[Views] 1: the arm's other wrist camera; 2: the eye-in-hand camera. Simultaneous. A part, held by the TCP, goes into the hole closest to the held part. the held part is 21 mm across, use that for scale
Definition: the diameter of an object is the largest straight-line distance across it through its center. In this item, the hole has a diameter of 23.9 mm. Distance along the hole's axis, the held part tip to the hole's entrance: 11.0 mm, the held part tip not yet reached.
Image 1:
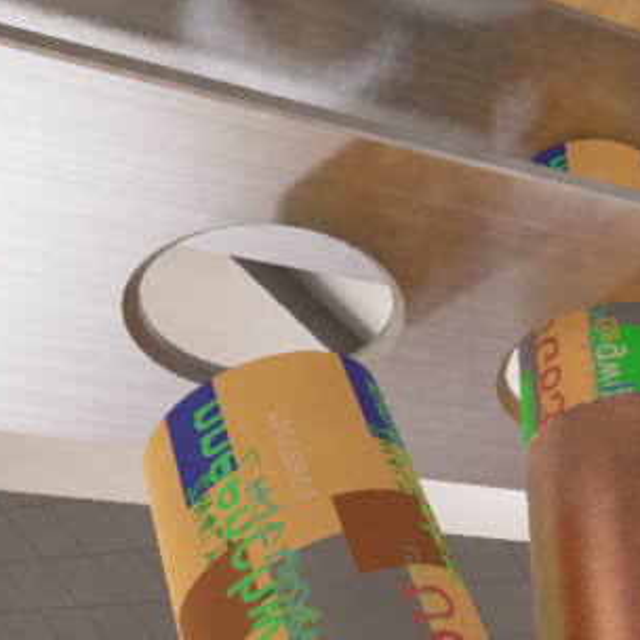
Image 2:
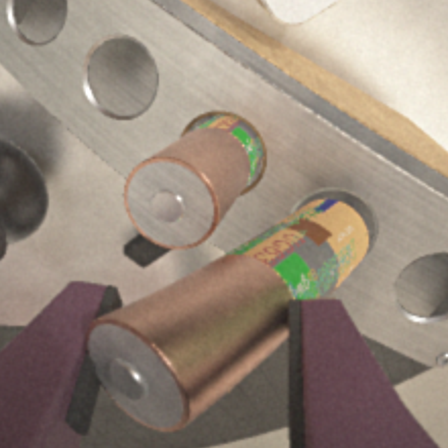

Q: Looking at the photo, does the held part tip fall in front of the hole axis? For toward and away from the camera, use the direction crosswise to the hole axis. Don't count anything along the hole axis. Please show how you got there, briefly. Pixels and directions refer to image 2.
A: Image 2: leading end at [330, 235], hole at [332, 229]
Image 1: leading end at [266, 430], hole at [268, 316]
Let g be the gap along the axis, d the offset away from image 2's camera, and s the offset to the right in image 2
s ≈ -0.3 mm
In image 2 it looks 1.7 mm out along the axis: 0.42 g + 0.91 d = 1.7
In image 1 it looks 10.3 mm out along the axis: 0.78 g - 0.58 d + 0.23 s = 10.3
Solving: g = 10.9 mm, d = -3.2 mm
Final answer: Yes
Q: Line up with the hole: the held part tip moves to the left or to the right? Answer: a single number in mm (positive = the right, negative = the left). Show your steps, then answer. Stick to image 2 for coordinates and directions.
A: Leading end at [330, 235], hole at [332, 229]
Gap along the axis ≈ 11.0 mm
Pushed straight in, it lands at [332, 219]
Its miss has a component of 1.1 px to the left
Scale that way ≈ 3.56 px/mm
Offset = 1.1 / 3.56 = 0.3 mm
Final answer: 0.3
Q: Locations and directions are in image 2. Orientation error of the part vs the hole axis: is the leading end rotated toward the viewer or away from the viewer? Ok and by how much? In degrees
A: Away, 1°
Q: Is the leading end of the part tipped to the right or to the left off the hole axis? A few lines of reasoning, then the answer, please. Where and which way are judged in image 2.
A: Leading end at [330, 235]
50 mm back along its center line: [213, 326]
If it were straight, that would be at [314, 355]
The difference has a component of 106.4 px to the left
At about 5.97 px/mm, that's 106.4 / 5.97 = 17.8 mm
Its tail end leans asin(17.8 / 50) = 21° that way, so its leading end points to the right
Final answer: Right
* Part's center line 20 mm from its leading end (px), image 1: [328, 618]
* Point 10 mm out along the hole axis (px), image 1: [254, 402]
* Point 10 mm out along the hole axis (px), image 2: [330, 244]
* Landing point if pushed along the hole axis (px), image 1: [280, 335]
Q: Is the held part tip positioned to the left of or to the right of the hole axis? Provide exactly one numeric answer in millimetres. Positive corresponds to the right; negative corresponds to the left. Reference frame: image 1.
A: 1.5
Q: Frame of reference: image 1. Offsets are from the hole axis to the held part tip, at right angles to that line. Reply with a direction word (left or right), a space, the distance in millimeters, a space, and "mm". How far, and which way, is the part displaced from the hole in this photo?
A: right 1.5 mm
